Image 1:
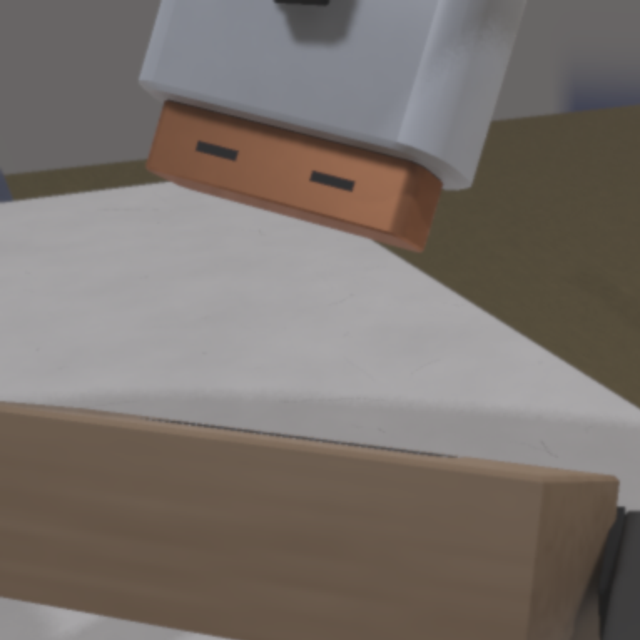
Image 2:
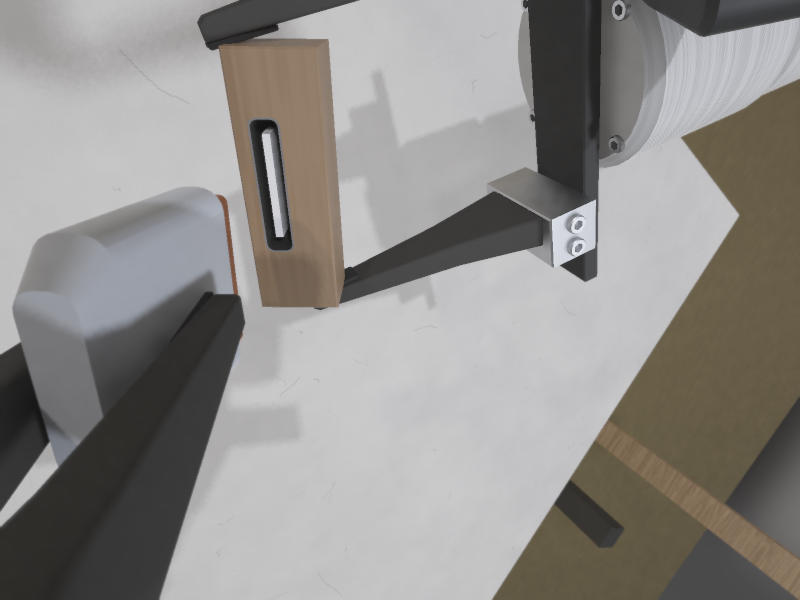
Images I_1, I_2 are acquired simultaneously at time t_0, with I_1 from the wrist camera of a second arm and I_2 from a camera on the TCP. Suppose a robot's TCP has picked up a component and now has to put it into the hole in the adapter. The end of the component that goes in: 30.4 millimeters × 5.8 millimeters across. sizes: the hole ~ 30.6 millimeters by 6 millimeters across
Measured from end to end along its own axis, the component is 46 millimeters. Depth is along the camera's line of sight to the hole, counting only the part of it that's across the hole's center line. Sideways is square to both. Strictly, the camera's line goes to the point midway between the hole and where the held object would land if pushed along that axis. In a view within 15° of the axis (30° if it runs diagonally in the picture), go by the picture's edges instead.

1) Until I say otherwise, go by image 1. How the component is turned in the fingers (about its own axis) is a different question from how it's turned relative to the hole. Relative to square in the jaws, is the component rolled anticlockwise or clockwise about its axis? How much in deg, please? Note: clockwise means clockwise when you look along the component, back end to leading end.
0 deg
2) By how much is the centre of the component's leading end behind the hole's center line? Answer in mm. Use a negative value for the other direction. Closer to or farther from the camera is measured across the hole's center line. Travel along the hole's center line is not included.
10.2
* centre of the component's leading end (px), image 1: (282, 210)
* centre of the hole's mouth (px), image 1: (300, 438)
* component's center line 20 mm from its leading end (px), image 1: (339, 18)
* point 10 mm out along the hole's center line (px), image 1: (310, 330)
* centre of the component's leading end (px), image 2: (221, 270)
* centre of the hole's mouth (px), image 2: (272, 189)
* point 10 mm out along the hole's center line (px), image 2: (261, 205)
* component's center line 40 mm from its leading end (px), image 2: (97, 370)
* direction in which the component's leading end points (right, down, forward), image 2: [0.06, -0.37, 0.93]
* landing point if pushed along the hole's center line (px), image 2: (251, 225)
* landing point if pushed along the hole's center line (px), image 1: (262, 430)
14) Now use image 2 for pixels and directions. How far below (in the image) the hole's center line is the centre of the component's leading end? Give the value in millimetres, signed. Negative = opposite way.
8.9
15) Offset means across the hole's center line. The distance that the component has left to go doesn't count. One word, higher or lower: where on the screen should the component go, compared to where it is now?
higher
